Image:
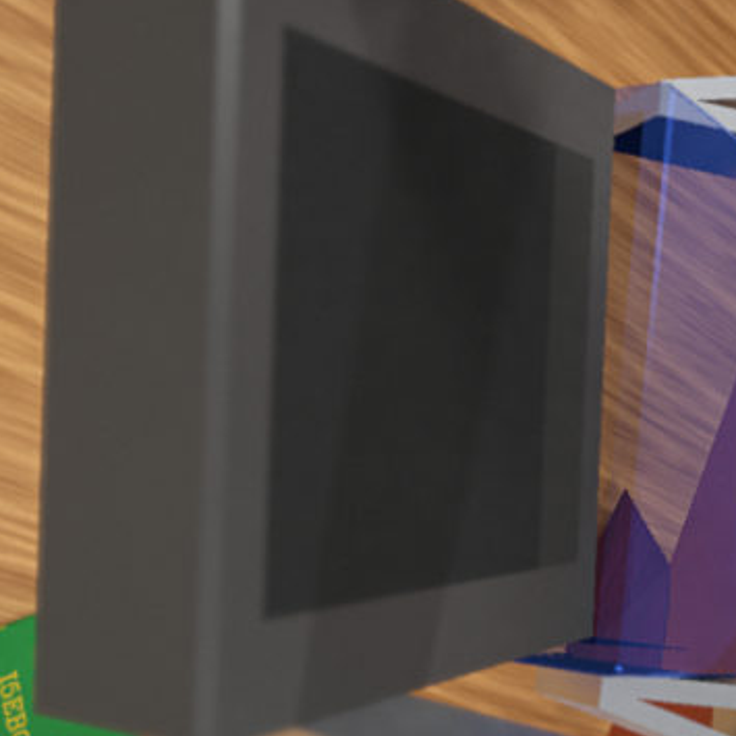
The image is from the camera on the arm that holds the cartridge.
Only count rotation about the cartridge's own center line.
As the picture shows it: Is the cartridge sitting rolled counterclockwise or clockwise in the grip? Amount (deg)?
0 degrees
